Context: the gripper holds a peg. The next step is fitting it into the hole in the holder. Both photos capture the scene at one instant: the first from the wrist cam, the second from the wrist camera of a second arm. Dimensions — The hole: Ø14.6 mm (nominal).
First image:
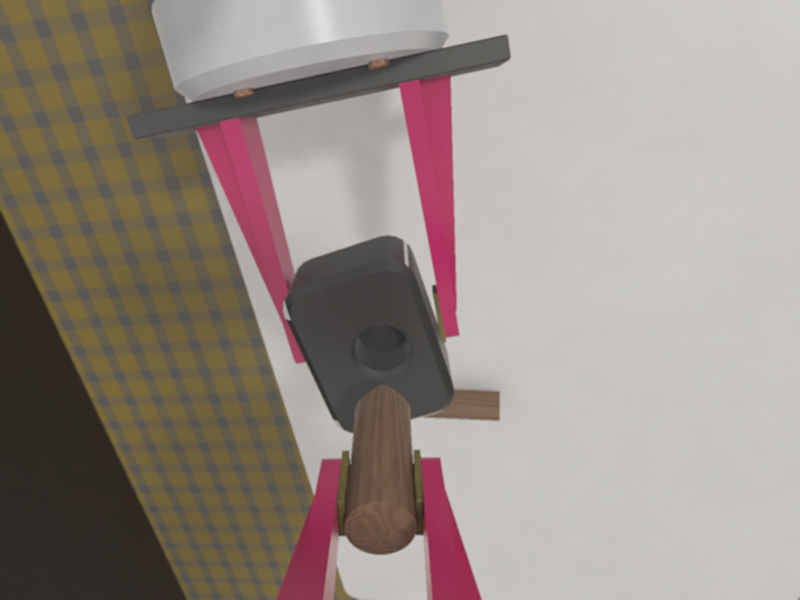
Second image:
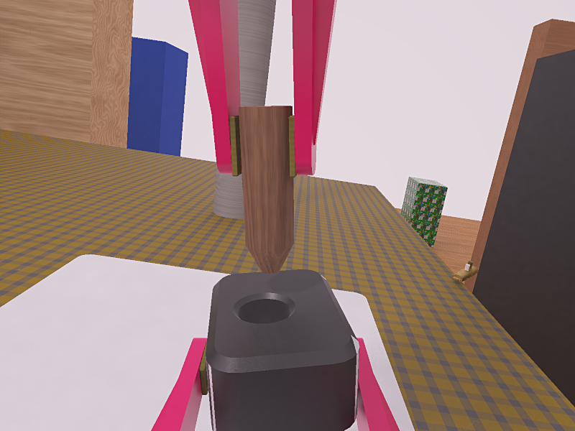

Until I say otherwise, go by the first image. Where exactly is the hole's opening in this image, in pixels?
[382, 350]

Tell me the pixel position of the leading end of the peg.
[383, 394]

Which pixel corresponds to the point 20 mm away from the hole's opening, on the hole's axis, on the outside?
[381, 392]

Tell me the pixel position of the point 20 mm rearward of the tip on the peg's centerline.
[382, 442]

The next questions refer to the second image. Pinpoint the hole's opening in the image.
[264, 307]

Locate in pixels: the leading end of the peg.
[270, 269]

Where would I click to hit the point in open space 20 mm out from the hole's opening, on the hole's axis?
[261, 237]

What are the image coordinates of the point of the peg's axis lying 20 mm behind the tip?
[268, 202]

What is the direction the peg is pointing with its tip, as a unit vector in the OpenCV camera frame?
[0.02, 0.96, 0.28]

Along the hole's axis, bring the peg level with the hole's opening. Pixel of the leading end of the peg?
[271, 291]

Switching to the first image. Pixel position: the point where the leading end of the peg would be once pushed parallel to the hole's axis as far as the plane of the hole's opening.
[383, 379]

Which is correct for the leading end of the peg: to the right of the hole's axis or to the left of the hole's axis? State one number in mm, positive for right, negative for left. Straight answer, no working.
0.6

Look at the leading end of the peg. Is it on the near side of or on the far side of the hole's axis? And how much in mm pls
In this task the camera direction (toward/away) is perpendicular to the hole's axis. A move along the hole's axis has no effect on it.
far side, 9.2 mm

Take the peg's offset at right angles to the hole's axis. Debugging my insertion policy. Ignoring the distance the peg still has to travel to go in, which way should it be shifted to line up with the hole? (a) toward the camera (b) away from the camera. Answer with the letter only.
a
